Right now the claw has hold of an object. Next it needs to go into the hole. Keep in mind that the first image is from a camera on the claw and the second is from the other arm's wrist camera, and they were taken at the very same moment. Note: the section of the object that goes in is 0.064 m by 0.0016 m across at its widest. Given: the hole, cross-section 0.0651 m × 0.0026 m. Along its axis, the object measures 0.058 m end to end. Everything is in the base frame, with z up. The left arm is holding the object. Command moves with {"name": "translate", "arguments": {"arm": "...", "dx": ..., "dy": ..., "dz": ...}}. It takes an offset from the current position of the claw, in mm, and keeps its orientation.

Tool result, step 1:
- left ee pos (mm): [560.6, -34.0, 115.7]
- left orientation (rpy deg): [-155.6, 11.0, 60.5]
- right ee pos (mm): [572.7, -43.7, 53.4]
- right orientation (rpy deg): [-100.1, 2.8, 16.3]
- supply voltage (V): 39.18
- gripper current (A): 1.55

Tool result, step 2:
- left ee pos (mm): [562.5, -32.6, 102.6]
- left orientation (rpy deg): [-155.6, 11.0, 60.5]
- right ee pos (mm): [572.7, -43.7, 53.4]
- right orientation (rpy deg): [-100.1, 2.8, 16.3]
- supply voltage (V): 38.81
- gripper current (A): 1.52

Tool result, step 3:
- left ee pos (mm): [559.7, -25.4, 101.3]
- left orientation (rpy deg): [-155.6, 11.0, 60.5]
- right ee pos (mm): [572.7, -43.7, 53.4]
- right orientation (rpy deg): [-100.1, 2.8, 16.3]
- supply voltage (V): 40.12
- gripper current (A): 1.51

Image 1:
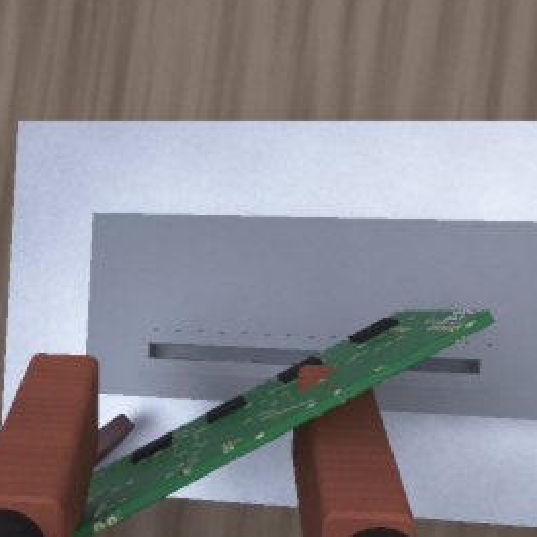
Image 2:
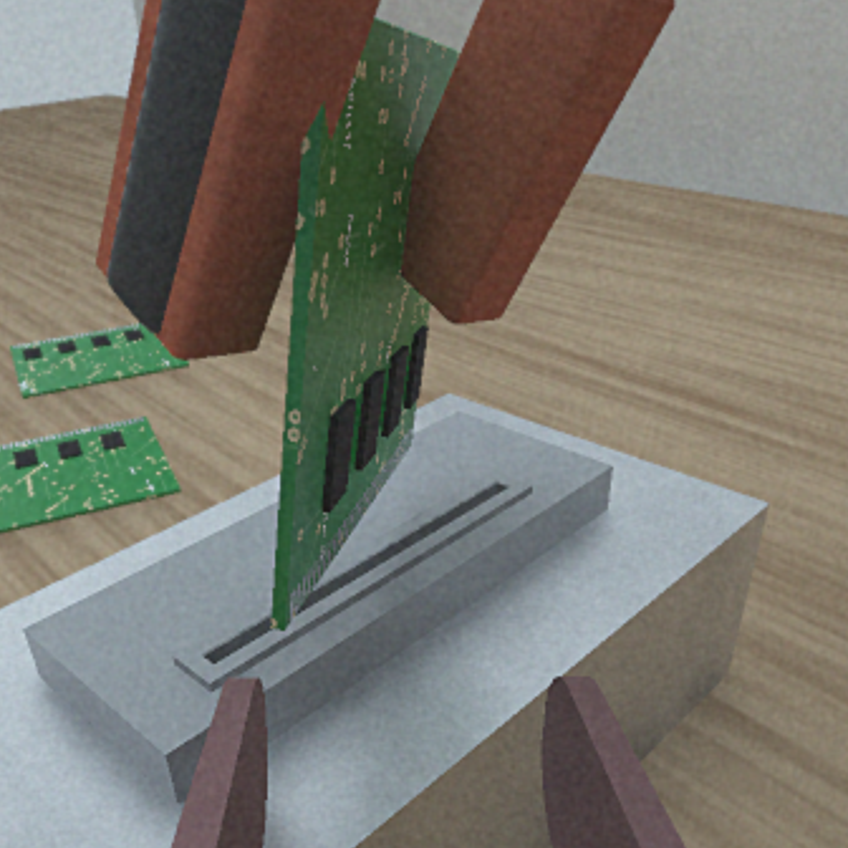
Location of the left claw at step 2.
[562.5, -32.6, 102.6]
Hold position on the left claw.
{"name": "translate", "arguments": {"arm": "left", "dx": 0.0, "dy": 0.0, "dz": 0.0}}
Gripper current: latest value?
1.51 A
